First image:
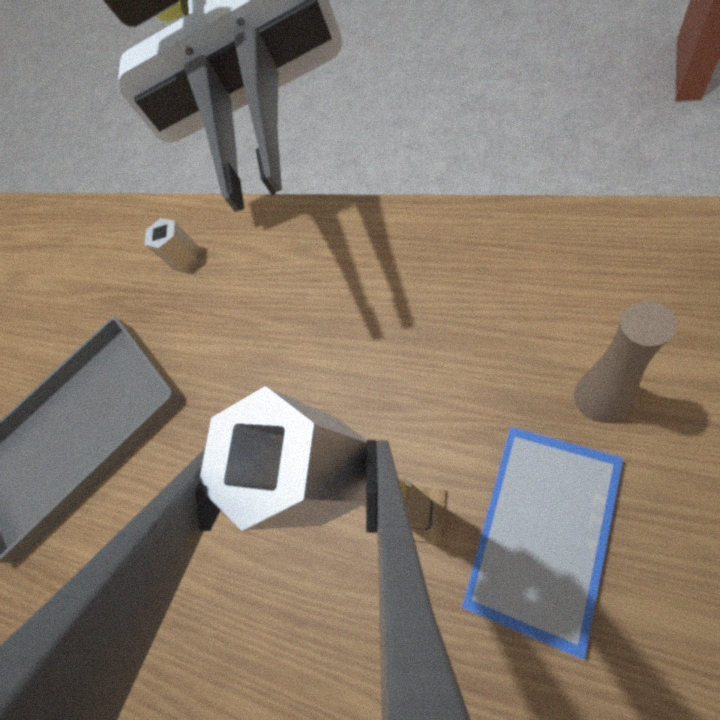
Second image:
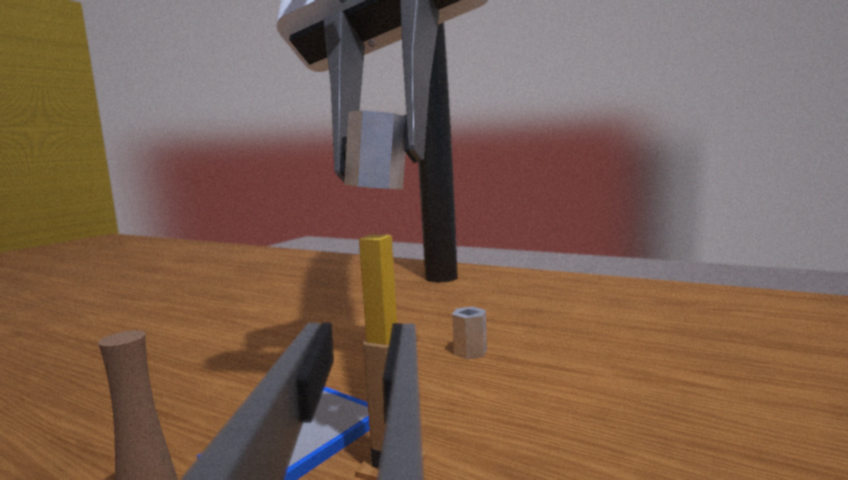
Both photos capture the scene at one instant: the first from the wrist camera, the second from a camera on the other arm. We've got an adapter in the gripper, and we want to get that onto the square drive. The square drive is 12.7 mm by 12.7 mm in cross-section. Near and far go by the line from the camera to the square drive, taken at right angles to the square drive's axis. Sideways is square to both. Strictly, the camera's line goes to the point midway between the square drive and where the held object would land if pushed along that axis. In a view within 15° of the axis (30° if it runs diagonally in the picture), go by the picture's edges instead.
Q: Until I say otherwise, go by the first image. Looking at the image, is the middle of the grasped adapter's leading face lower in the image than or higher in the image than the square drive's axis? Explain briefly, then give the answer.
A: Leading end at (328, 469), square drive at (355, 477)
Gap along the axis ≈ 25.2 mm
Pushed straight on, it lands at (354, 483)
Its miss has a component of 5.2 px down in the image
Scale that way ≈ 3.2 px/mm
Offset = 5.2 / 3.2 = 1.6 mm
So: Lower

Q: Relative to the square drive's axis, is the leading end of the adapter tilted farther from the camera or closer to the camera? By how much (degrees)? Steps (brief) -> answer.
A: If it were straight, the adapter would be seen about 22° from end-on
It's seen about 26° from end-on
Its rear end leans 26 - 22 = 4° farther from the camera, so its leading end points closer to the camera
So: 4° closer
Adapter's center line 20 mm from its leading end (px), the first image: (292, 462)
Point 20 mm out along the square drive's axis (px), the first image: (335, 466)
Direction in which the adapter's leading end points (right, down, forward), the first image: [0.37, 0.28, 0.88]
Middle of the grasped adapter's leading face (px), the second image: (373, 187)
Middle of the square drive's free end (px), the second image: (375, 237)
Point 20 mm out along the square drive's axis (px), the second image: (372, 197)
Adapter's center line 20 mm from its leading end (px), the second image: (376, 146)
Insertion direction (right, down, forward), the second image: [0.05, 0.98, 0.18]
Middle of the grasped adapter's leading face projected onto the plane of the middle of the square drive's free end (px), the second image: (377, 236)
